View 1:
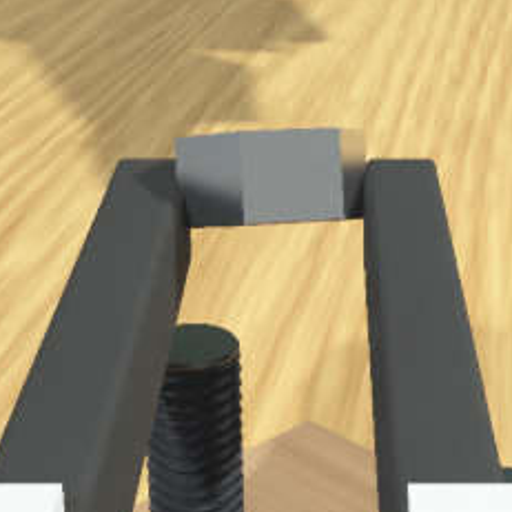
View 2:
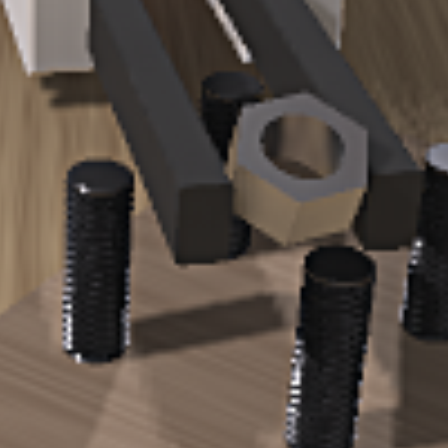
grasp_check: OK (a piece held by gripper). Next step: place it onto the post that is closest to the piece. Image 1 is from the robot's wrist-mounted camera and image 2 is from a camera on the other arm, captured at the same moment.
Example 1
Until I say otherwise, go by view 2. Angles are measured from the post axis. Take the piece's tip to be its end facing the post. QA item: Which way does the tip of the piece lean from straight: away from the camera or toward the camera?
The tip leans 18.5° away from the camera.
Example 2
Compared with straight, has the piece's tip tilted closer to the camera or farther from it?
Farther from the camera.
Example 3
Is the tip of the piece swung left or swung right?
It's swung left.
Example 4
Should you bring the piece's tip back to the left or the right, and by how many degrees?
The right, 9.4°
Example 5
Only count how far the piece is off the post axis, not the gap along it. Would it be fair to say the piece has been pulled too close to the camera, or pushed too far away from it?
pulled
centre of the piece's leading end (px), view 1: [275, 223]
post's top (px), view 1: [190, 343]
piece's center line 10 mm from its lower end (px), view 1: [271, 136]
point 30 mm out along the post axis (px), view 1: [180, 96]
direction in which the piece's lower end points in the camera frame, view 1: [0.05, 1.00, 0.01]
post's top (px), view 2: [340, 263]
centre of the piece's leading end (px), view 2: [287, 190]
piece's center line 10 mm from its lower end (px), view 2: [303, 147]
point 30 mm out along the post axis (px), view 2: [360, 92]
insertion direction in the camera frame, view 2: [-0.04, 0.84, 0.54]
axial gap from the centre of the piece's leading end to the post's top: 14.6 mm
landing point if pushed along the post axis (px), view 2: [279, 272]
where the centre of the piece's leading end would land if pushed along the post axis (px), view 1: [277, 338]
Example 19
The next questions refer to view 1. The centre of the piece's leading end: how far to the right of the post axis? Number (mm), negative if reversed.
10.3
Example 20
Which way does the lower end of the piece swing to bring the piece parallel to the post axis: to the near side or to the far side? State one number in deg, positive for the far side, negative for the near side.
20.6
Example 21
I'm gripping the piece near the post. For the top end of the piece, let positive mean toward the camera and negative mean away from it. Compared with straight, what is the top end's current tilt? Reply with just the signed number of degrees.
-20.6
